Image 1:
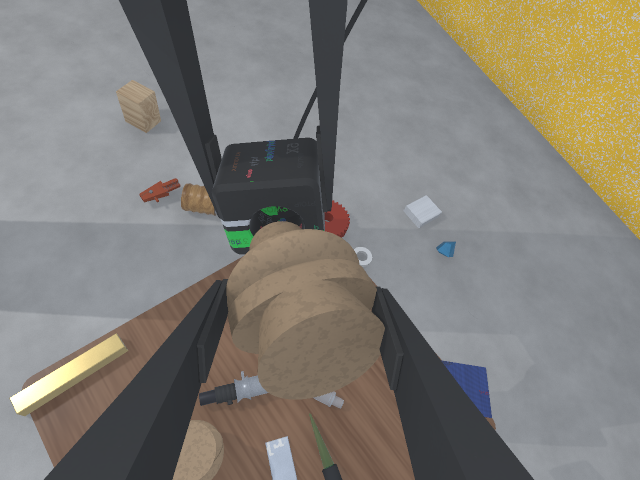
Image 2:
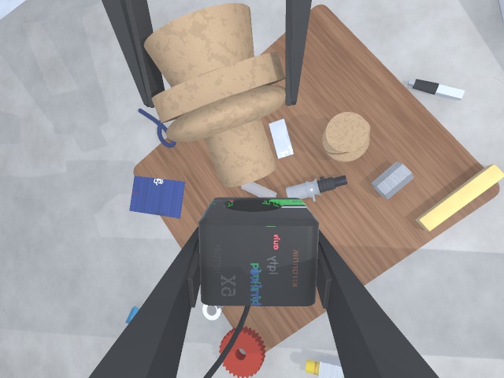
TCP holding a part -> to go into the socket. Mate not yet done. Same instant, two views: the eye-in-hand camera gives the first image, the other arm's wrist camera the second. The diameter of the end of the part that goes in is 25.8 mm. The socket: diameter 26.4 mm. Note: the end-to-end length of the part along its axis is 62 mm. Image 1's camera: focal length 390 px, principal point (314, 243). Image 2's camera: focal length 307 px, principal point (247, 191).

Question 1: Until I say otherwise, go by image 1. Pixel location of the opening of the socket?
(277, 229)
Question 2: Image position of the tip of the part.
(277, 244)
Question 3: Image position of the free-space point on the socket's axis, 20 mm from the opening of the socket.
(273, 260)
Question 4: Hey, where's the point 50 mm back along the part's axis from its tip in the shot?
(312, 329)
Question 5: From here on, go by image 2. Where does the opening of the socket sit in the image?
(253, 204)
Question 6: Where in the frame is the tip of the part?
(249, 176)
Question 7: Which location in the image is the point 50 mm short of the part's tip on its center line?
(209, 62)
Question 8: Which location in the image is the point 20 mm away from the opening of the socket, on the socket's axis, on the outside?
(253, 161)
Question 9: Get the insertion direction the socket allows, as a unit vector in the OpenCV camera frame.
[0.00, 0.98, 0.18]
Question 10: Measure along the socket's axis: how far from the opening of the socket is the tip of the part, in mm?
13 mm
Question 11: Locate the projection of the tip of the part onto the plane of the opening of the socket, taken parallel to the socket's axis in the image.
(249, 205)
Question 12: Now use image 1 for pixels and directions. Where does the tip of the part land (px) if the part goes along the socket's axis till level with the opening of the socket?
(279, 224)
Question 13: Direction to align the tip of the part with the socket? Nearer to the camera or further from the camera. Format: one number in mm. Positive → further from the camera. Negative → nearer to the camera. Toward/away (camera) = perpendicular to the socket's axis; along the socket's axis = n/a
3
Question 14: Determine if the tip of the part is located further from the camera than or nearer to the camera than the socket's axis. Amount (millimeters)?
Nearer, 3 mm
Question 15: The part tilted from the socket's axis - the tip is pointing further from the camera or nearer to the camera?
Further
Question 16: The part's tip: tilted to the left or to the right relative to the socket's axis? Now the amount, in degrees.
Left, 17°
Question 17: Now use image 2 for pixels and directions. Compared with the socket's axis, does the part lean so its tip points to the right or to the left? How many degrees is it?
Right, 19°
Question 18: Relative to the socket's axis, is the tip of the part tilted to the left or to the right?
Right
